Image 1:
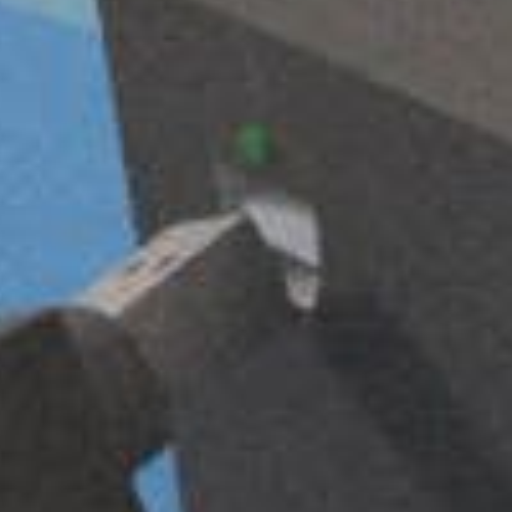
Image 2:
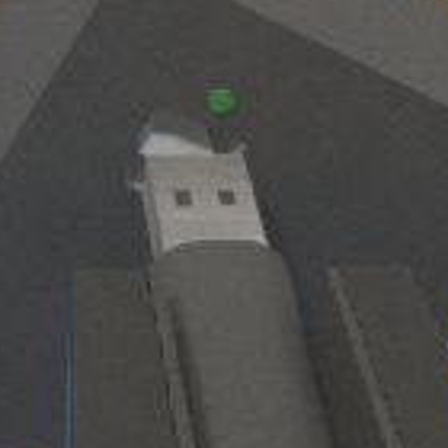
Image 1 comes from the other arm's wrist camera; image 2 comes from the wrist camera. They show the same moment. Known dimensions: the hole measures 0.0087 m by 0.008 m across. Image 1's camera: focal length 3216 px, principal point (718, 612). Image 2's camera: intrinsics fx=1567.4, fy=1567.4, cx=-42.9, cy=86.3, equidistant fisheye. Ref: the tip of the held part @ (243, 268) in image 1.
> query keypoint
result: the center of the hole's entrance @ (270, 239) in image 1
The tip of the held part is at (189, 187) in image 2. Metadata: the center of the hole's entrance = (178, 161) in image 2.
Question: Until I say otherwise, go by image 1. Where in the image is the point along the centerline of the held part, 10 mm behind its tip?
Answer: (127, 357)

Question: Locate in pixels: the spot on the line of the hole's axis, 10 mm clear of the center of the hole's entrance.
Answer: (147, 311)

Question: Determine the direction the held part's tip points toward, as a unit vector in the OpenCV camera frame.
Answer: [0.60, -0.58, 0.55]

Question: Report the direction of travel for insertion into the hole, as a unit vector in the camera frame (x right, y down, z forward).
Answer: [0.65, -0.50, 0.57]

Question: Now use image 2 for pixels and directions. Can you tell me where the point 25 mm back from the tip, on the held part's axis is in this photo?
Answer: (238, 410)

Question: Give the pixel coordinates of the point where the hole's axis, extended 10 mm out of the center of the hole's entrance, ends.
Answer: (194, 230)

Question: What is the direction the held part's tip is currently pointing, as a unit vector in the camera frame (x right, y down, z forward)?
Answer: [-0.03, -0.59, 0.81]

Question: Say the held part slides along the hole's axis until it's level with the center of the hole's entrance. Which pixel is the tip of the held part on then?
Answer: (185, 167)

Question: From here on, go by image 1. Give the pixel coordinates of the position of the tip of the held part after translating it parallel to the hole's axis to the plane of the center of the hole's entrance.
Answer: (280, 247)

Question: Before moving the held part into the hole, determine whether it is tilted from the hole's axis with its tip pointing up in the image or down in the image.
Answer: Up

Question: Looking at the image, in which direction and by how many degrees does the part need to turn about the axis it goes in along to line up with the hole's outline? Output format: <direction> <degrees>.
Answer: clockwise 27

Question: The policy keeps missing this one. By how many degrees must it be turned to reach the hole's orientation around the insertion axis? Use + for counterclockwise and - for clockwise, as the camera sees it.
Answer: -27°

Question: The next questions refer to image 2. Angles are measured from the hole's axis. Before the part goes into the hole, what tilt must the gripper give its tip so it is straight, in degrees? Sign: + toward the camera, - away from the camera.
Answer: -6°

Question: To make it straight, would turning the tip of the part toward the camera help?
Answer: No
